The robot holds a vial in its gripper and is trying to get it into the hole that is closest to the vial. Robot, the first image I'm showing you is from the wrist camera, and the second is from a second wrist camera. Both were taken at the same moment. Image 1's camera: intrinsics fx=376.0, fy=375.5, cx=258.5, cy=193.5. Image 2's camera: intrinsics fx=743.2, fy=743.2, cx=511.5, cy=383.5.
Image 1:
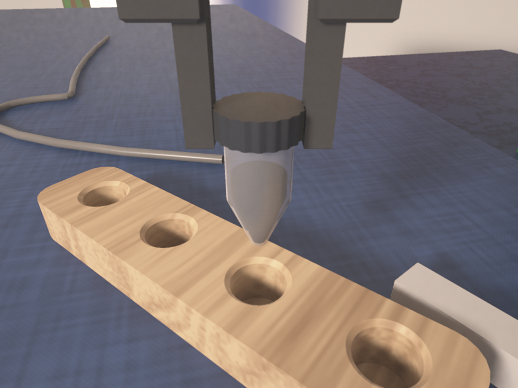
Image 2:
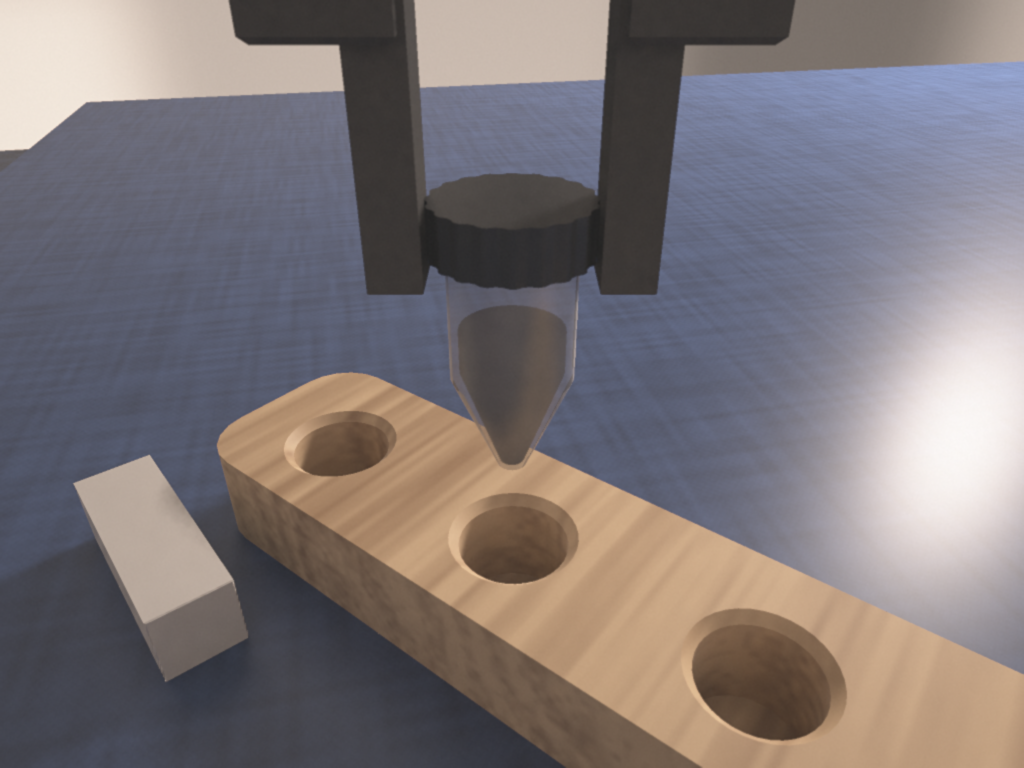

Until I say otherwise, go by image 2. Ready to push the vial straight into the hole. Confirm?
Yes. It's lined up and straight, so slide it straight in.
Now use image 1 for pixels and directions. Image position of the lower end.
(258, 241)
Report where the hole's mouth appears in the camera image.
(258, 279)
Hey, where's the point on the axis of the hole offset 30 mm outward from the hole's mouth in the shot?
(258, 208)
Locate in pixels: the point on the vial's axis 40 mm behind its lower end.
(258, 125)
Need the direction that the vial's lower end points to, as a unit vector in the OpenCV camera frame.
[0.00, 0.85, 0.53]
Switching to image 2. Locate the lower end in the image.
(512, 461)
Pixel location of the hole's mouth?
(513, 535)
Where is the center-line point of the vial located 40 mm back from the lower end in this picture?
(512, 237)
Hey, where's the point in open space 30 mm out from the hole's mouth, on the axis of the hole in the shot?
(513, 397)
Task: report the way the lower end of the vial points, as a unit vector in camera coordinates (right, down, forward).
[0.00, 0.85, 0.53]
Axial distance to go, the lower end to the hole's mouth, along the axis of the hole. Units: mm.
17.0 mm
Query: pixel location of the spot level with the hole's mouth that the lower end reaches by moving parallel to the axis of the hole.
(512, 535)
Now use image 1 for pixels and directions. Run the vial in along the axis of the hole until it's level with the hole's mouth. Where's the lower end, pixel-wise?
(258, 279)
